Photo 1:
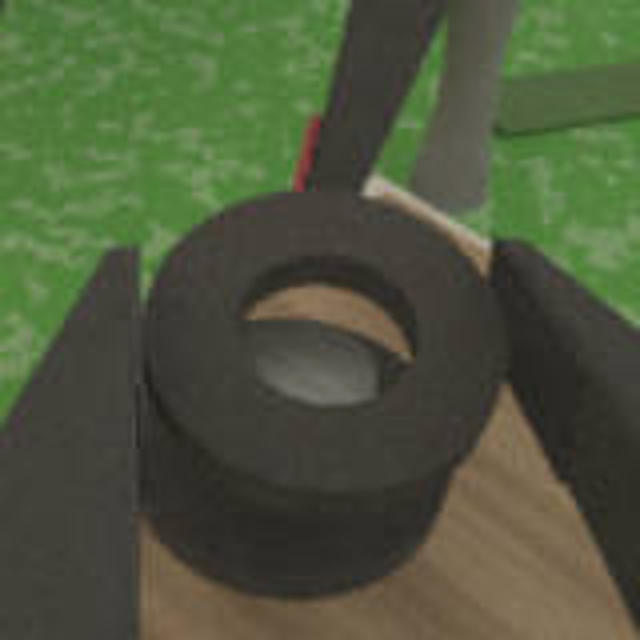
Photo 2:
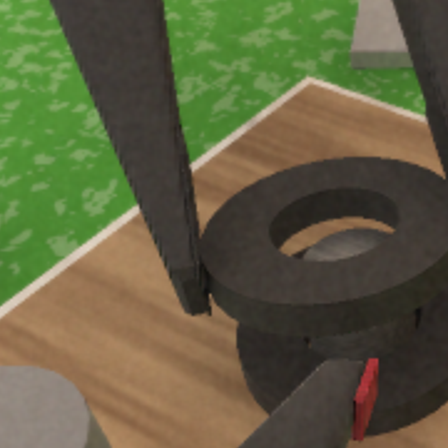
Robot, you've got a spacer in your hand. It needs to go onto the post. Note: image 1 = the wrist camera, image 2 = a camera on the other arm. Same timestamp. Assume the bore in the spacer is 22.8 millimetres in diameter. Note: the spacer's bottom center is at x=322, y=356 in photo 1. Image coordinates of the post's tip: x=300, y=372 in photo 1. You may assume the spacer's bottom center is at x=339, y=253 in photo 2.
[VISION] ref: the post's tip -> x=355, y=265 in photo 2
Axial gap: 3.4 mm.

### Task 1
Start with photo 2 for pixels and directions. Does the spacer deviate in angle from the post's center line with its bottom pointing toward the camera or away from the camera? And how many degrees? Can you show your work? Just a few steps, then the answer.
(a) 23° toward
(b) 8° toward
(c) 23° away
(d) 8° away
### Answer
If it were straight, the spacer would be seen about 47° from end-on
It's seen about 55° from end-on
Its upper end leans 55 - 47 = 8° away from the camera, so its bottom points toward the camera
=> b
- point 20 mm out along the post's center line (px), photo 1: x=314, y=259
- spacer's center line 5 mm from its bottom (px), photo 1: x=326, y=334
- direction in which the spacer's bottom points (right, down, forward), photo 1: [0.01, 0.59, 0.81]
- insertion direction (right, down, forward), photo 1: [0.01, 0.70, 0.72]
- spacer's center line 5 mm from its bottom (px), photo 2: x=336, y=230
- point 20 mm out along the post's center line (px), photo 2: x=344, y=180
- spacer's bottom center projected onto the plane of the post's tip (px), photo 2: x=341, y=266
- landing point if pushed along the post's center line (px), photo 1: x=319, y=374
